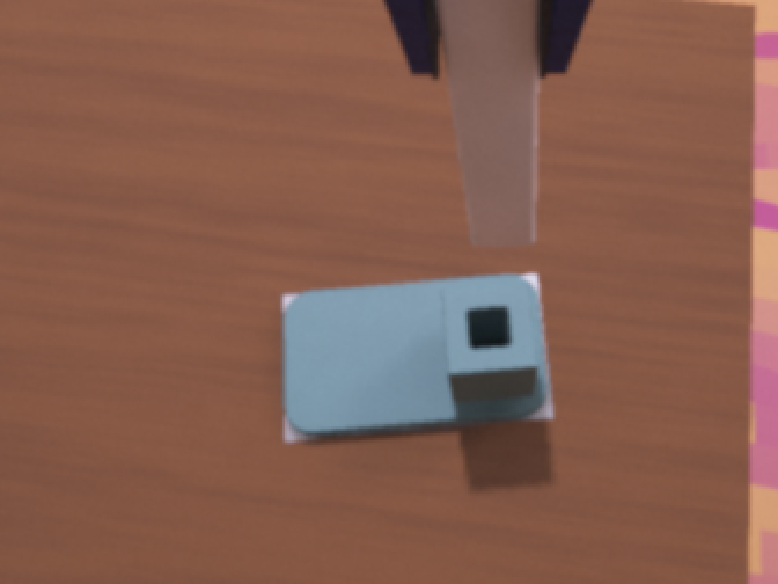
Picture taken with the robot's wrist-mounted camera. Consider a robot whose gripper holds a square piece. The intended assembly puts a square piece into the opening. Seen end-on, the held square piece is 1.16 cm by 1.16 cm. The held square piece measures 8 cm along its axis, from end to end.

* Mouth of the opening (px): x=488, y=327
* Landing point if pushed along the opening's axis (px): x=499, y=349
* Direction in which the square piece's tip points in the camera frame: [0.04, 0.31, 0.95]
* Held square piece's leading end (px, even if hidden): x=502, y=219
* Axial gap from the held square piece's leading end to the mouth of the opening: 84 mm
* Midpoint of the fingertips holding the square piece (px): x=488, y=30
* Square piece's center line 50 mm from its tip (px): x=492, y=46
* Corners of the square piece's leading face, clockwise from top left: x=474, y=194, x=530, y=193, x=531, y=244, x=474, y=245
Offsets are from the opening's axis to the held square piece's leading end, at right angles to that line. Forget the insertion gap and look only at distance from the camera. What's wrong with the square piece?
Too close to the camera.
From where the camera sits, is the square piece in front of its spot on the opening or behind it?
in front
